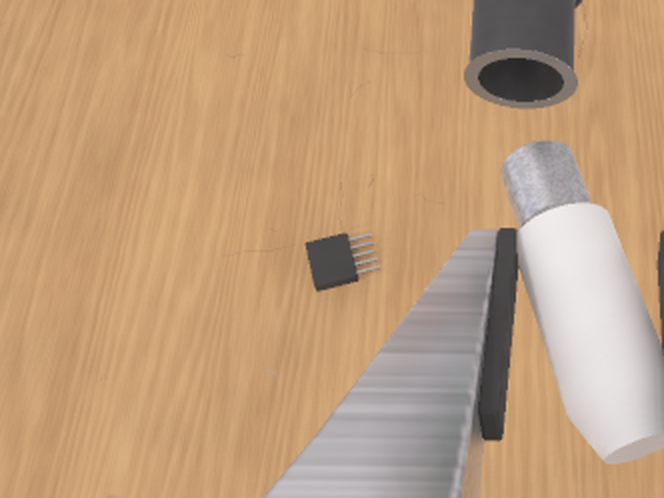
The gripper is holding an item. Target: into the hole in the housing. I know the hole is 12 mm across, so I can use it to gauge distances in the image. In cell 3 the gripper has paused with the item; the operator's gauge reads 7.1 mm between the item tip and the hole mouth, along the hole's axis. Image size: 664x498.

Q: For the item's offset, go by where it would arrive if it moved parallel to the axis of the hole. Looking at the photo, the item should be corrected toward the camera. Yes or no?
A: Yes
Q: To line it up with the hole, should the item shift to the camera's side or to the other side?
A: the camera's side
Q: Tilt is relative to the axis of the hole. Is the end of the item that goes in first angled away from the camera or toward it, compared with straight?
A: away
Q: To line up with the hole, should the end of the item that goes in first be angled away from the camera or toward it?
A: toward
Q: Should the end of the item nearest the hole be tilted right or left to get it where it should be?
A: right
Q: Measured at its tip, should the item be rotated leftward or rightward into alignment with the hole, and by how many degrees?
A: Rightward, 18°
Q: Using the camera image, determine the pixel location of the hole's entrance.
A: [521, 80]
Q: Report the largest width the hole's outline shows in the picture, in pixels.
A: 86 px
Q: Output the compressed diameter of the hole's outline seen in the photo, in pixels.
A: 44 px
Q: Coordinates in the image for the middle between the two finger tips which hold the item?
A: [588, 244]
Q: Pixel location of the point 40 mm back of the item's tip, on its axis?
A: [622, 400]
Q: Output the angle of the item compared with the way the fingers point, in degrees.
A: 23°
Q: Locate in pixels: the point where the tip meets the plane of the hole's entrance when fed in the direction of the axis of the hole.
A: [535, 114]
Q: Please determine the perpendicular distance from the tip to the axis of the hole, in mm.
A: 9.9 mm
